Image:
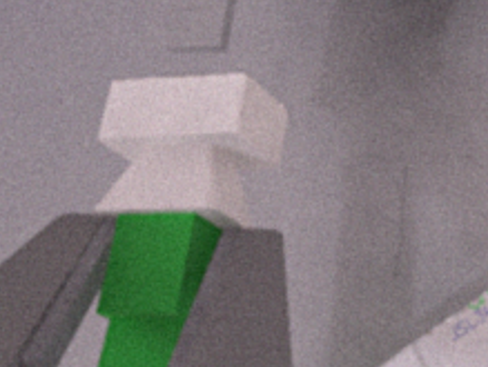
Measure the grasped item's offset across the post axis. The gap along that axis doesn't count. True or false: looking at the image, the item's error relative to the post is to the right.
True
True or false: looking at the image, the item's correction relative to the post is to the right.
False
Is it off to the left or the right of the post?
right
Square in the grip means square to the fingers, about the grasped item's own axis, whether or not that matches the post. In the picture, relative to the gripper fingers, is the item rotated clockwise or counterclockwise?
It's rotated counterclockwise.
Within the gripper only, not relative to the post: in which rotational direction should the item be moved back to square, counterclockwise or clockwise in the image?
Clockwise
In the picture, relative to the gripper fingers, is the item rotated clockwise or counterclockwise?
It's rotated counterclockwise.
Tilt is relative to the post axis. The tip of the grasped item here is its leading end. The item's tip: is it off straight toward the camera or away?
Away, by 8.1°.
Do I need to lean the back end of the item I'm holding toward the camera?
No.
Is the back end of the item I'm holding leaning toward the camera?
Yes.
